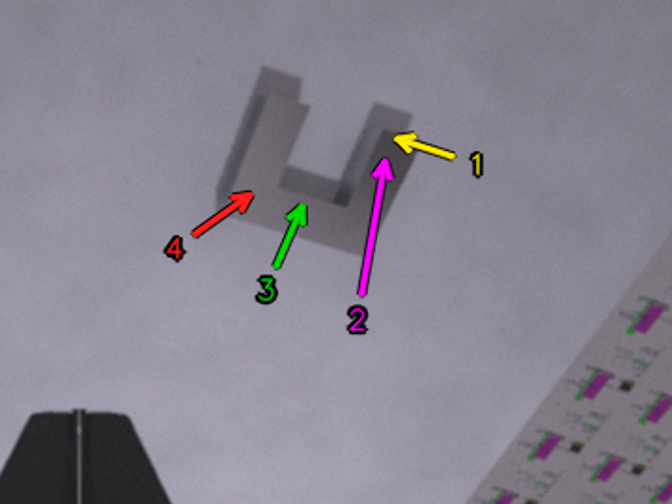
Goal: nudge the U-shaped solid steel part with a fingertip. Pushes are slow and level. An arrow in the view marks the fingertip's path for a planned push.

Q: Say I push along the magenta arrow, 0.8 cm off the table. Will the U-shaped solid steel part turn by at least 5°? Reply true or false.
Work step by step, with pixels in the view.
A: The push goes from (361, 293) to (385, 161).
In the view, it goes mostly up.
The center of mass is at (309, 186).
The push's line passes right of the center of mass.
Pushing up, right of the center of mass, turns it counterclockwise.
Answer: true
